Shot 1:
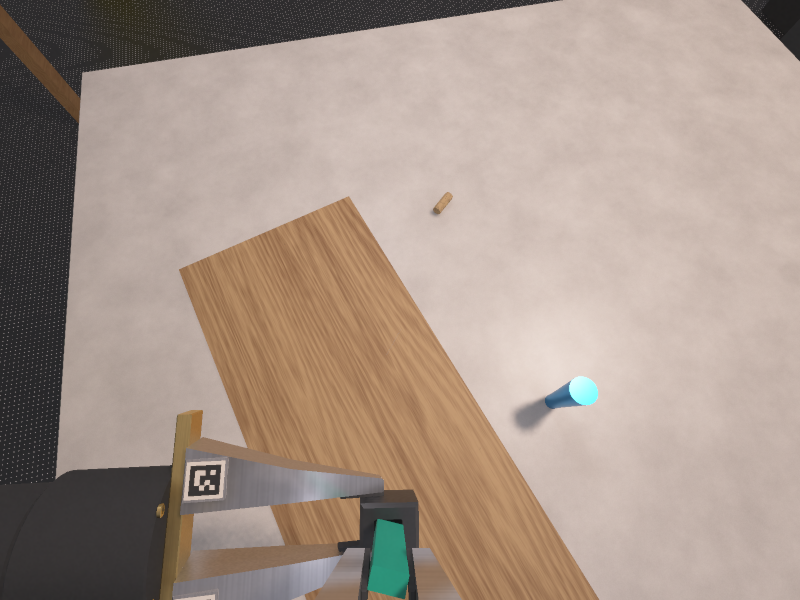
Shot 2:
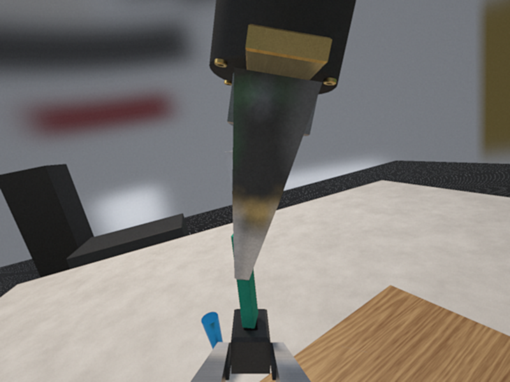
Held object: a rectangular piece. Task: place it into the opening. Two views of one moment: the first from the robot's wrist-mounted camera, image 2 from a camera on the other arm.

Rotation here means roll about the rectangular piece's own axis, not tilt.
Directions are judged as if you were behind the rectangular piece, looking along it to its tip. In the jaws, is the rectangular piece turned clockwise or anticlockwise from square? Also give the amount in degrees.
clockwise, 12°
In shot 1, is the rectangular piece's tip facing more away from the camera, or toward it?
away
